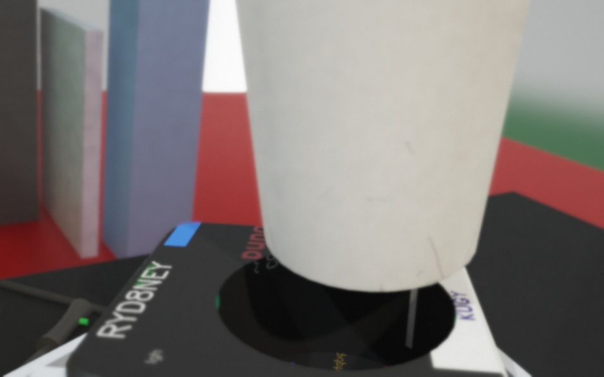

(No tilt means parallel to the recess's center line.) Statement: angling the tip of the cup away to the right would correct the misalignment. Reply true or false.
false

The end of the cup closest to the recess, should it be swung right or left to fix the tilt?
It should be swung left.

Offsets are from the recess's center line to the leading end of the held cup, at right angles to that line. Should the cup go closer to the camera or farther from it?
Closer

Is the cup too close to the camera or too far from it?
Too far

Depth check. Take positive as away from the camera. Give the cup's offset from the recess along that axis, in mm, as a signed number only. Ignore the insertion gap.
+10

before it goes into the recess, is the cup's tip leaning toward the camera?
no

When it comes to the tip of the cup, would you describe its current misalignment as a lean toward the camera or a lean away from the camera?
Away

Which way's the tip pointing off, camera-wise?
Away from the camera.

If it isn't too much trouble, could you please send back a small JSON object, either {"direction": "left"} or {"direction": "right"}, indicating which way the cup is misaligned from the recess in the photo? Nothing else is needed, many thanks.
{"direction": "right"}

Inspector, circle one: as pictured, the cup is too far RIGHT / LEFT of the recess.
Right

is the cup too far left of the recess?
no
